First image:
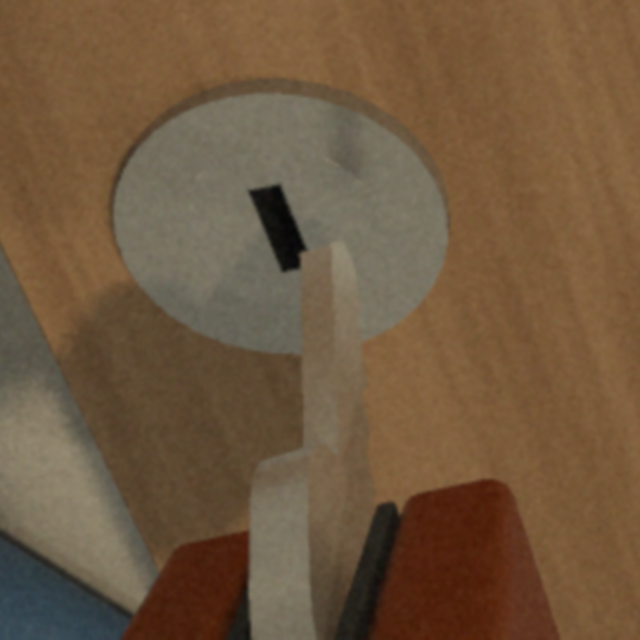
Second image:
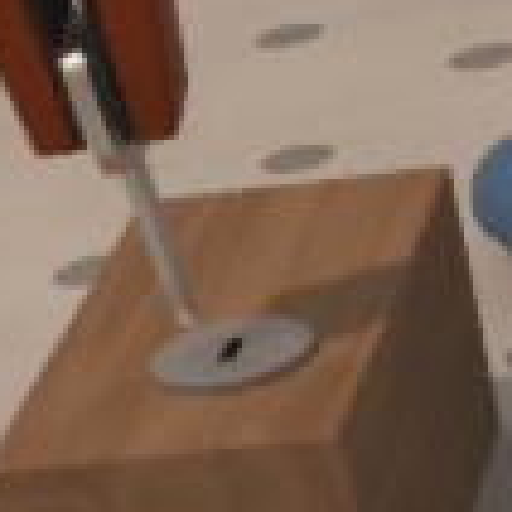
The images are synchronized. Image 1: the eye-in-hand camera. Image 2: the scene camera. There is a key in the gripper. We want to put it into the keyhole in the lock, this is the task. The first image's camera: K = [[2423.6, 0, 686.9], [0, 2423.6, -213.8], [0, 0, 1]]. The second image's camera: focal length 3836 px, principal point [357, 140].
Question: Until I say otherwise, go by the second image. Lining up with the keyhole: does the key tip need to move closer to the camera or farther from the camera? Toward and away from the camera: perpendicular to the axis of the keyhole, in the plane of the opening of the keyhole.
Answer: closer
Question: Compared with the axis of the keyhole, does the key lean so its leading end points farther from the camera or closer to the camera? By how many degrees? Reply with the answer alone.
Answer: 3° closer
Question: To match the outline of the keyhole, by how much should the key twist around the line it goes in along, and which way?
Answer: Clockwise, 2°.
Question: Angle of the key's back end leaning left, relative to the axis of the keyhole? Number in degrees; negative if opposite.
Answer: 7
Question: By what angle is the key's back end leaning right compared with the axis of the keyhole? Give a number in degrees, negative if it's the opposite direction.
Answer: -7
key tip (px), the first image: [333, 256]
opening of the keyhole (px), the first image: [281, 228]
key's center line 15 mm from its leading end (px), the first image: [339, 429]
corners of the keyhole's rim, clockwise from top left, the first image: [247, 189], [280, 183], [314, 266], [281, 272]
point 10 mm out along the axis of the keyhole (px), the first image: [258, 338]
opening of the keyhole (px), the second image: [231, 350]
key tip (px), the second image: [191, 323]
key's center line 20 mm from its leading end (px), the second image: [138, 179]
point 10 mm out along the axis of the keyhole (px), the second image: [214, 277]
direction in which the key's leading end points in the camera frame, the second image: [0.32, 0.90, 0.28]
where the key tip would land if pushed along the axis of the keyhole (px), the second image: [199, 355]
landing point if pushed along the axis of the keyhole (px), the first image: [341, 210]
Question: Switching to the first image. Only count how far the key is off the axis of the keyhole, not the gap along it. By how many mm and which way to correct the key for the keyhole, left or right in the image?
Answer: 3.5 mm left
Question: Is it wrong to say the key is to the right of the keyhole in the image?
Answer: No
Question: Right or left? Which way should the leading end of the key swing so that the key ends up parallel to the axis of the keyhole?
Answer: right
